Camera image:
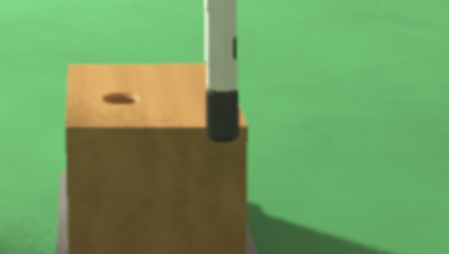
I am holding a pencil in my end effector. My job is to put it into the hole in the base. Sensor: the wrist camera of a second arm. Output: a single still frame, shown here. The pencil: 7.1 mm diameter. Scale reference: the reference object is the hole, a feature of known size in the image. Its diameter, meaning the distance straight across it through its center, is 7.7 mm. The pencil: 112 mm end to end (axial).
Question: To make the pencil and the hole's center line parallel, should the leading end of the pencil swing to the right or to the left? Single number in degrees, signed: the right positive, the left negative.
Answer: -1

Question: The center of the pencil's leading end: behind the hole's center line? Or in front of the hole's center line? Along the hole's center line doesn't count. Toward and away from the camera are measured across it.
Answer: in front

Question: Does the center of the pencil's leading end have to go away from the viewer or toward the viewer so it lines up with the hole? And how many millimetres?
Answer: away, 30.0 mm

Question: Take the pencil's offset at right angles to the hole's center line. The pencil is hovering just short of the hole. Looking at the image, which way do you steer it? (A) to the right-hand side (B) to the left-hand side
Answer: B

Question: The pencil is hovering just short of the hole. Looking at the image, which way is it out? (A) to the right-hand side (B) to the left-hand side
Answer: A

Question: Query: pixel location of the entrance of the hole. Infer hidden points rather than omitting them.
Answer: [120, 98]

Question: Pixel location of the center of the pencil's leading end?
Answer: [222, 138]

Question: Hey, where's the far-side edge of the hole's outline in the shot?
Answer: [121, 93]

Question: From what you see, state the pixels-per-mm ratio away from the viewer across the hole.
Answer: 1.3

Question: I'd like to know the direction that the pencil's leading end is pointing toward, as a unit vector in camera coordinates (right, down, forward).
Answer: [0.04, 0.99, 0.12]

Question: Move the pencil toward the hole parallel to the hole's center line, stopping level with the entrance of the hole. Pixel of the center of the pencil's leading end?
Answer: [222, 144]

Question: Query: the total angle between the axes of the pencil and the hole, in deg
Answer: 4 degrees

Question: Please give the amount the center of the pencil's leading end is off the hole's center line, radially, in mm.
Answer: 37.8 mm
